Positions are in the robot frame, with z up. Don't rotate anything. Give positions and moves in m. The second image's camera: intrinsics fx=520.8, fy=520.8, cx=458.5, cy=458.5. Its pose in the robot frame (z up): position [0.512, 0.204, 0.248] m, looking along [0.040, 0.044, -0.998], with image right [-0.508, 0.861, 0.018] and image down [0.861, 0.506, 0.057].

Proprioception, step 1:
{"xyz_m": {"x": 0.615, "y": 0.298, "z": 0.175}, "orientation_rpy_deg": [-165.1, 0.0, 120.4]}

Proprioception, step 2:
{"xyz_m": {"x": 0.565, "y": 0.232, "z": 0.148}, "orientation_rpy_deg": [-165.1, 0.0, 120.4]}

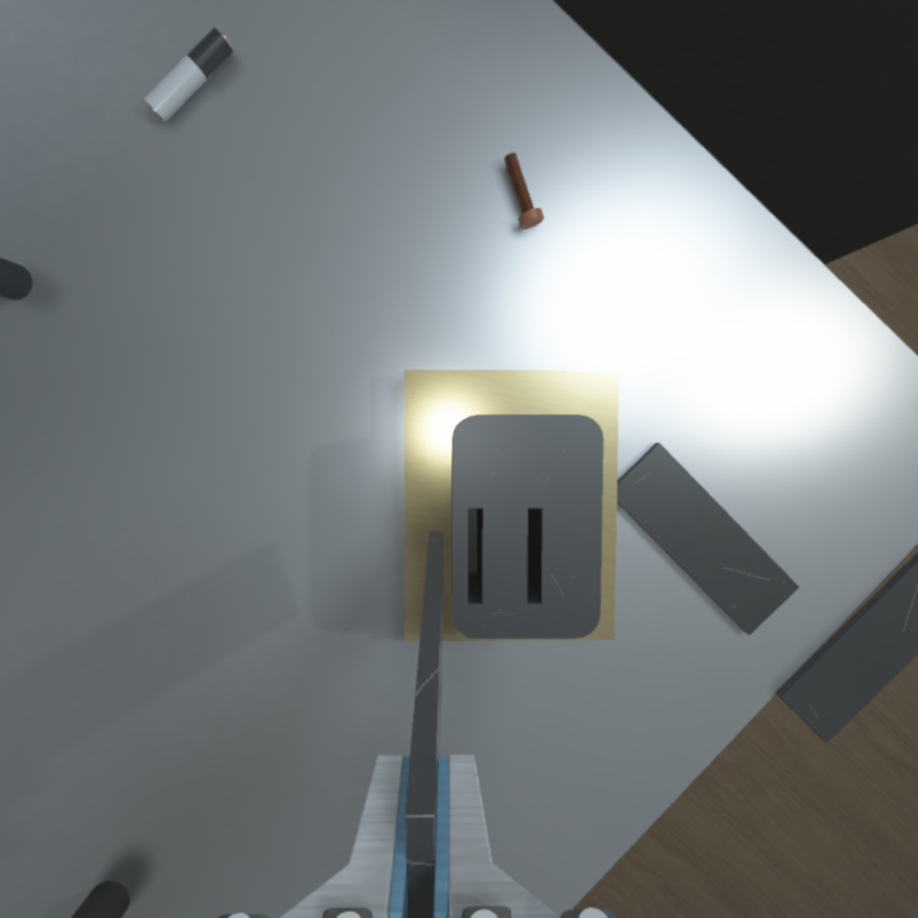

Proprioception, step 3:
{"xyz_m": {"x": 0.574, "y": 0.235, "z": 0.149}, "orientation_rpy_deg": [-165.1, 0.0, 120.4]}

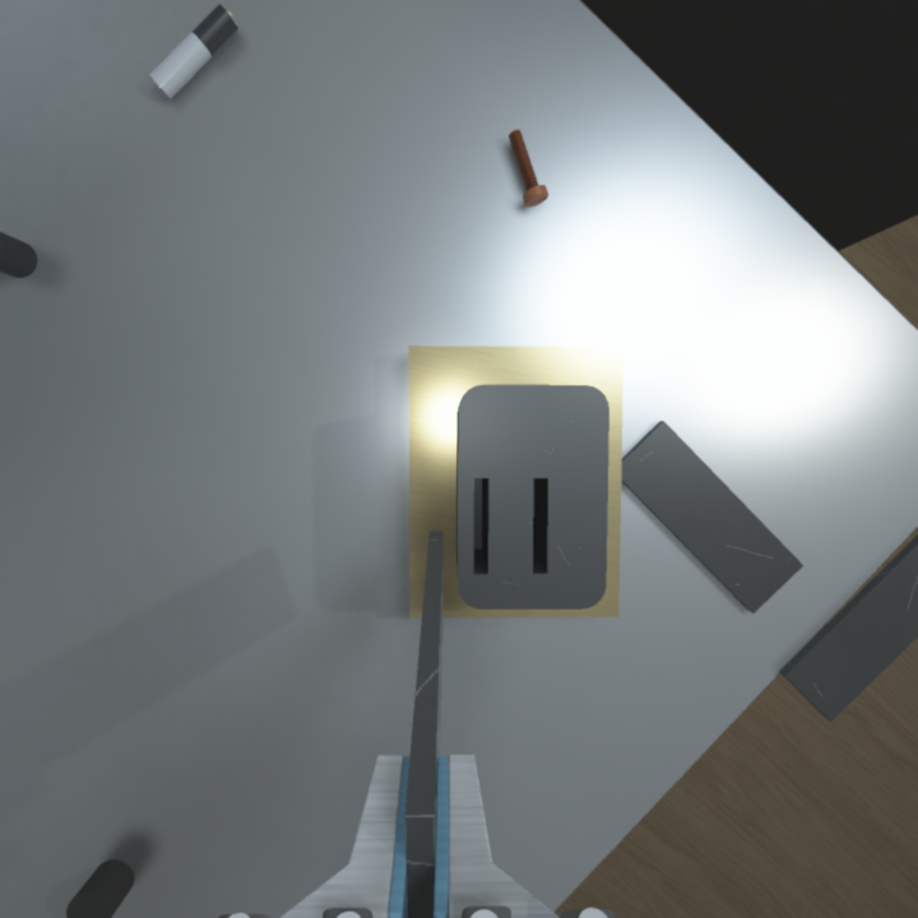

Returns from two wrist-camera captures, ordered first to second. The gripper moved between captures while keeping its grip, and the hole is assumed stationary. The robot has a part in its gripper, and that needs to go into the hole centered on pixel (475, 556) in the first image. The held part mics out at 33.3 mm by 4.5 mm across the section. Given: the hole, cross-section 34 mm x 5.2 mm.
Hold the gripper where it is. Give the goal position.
{"x": 0.574, "y": 0.235, "z": 0.149}
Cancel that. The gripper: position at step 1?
{"x": 0.615, "y": 0.298, "z": 0.175}
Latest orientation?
[-165.1, 0.0, 120.4]
